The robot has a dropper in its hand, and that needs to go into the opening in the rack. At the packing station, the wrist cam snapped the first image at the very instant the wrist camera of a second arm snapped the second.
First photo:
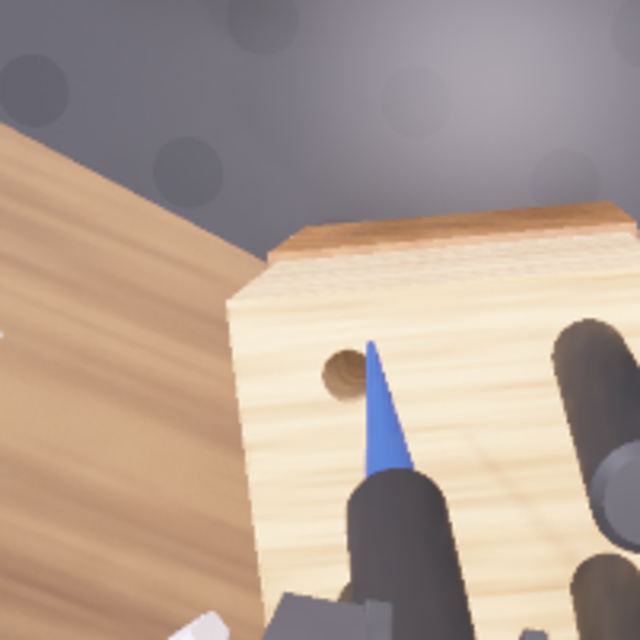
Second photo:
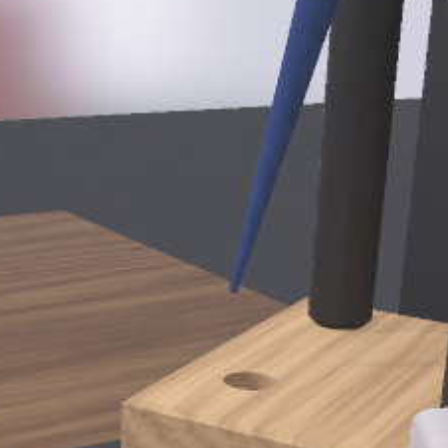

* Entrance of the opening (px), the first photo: (349, 376)
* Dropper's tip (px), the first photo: (370, 345)
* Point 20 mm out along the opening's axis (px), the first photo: (333, 408)
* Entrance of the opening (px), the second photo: (249, 380)
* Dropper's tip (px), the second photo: (232, 291)
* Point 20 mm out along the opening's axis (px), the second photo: (259, 208)
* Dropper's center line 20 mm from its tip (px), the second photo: (281, 122)
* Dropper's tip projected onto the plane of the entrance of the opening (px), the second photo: (228, 365)
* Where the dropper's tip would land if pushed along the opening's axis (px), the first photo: (376, 333)
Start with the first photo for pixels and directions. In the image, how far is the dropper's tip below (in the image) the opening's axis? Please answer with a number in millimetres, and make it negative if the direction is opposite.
-5
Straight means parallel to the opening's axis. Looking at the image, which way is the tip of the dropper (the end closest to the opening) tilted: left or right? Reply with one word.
left
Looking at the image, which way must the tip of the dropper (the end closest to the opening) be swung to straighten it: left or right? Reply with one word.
right
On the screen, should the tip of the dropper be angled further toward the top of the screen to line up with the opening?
No
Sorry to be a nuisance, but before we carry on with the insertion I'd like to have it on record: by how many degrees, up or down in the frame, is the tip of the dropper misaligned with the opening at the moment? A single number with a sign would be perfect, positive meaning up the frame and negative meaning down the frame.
+11°
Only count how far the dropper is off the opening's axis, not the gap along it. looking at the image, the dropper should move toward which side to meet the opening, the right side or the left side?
the left side
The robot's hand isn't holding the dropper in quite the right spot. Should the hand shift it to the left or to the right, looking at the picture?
It should shift it to the left.
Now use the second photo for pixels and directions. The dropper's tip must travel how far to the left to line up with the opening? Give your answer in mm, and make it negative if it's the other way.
-3
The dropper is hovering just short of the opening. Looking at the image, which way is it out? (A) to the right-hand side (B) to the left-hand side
B
